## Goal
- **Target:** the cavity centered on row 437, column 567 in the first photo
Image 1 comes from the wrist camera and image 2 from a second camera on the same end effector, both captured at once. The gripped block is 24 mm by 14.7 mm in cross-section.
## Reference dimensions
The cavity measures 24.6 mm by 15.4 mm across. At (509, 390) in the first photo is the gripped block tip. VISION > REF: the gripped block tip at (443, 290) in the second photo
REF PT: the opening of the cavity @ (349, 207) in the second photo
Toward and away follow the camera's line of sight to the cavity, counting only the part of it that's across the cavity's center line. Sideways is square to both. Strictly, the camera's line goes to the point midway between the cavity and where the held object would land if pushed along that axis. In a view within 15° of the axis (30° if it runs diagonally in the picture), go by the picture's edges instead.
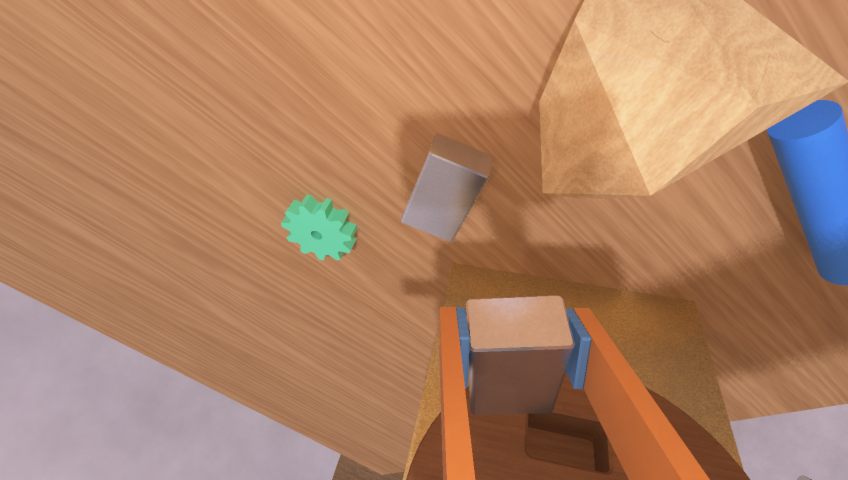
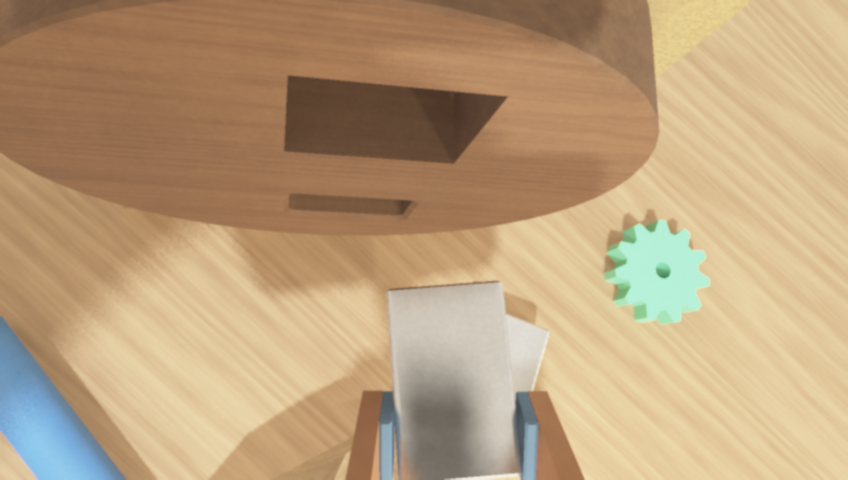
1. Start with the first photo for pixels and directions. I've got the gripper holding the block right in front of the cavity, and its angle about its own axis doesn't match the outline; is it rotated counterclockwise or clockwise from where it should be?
It's rotated 11.8° counterclockwise from where it should be.
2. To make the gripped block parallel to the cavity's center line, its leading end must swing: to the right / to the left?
Left
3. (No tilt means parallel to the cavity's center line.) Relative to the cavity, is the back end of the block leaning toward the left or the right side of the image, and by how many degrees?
Toward the left side, 3.0 degrees
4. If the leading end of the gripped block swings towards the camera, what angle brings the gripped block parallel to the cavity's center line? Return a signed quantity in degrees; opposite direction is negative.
4.2
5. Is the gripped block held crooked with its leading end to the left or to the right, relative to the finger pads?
Right
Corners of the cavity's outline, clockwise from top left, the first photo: (529, 406), (606, 422), (611, 473), (526, 454)
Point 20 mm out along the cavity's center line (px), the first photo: (584, 410)
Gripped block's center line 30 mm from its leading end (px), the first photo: (515, 338)
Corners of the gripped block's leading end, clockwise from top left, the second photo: (388, 288), (500, 280), (493, 291), (390, 299)
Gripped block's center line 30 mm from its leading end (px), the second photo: (455, 436)
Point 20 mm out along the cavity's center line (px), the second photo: (346, 304)
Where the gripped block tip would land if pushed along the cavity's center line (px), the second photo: (442, 217)
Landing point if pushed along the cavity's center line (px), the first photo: (502, 412)
